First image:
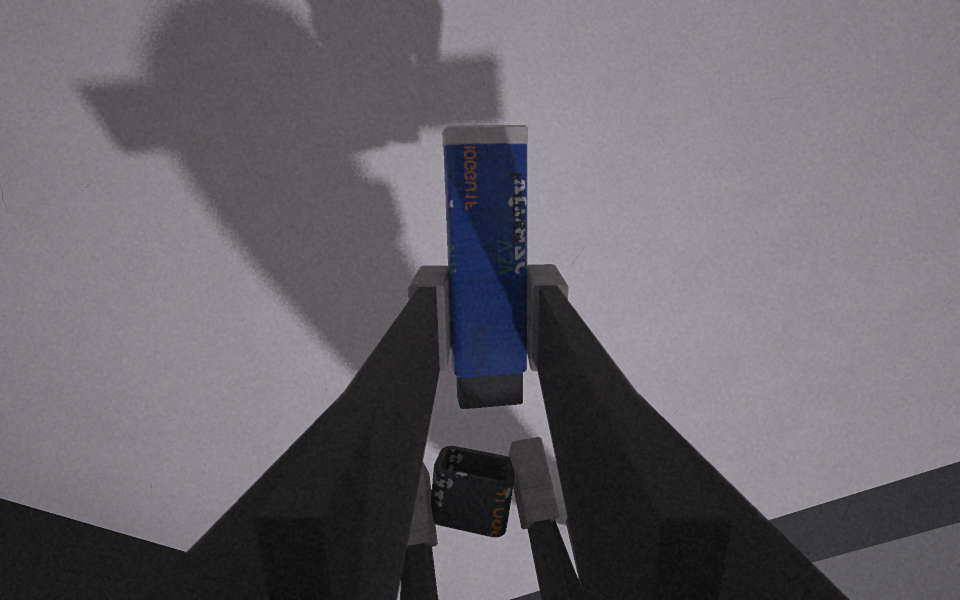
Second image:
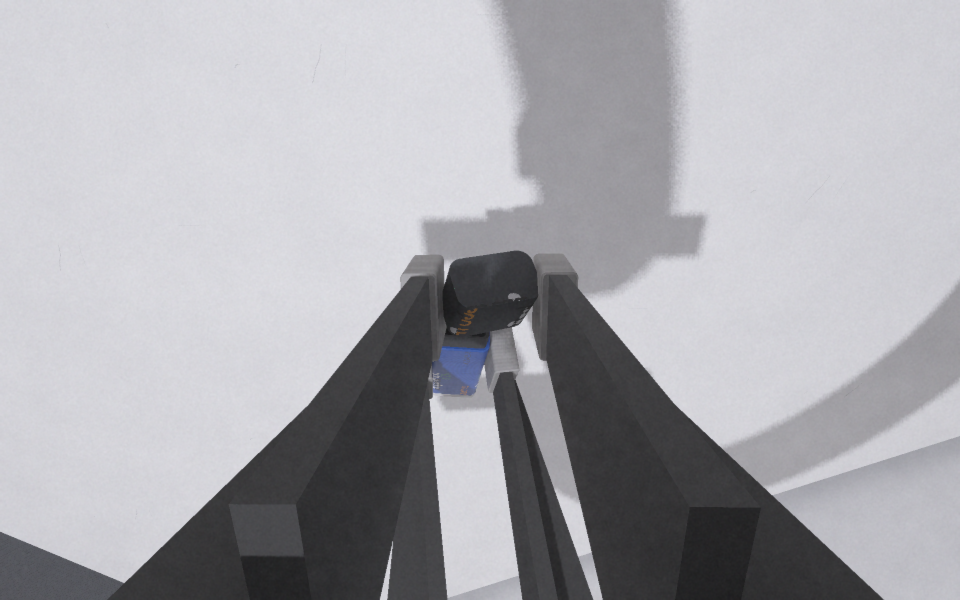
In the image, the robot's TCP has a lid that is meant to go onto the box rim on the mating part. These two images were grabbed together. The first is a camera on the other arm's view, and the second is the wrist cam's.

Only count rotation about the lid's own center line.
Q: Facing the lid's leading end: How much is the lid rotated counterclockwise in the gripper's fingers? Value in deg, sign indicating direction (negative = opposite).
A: -17.2
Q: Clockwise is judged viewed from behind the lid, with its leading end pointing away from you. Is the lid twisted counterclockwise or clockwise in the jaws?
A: Counterclockwise
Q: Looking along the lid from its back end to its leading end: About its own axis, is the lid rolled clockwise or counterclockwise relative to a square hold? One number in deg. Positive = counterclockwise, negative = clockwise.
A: 17.2
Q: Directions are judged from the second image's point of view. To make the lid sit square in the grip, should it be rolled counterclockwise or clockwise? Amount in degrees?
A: Clockwise, 17.2°
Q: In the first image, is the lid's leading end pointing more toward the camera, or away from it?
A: Toward
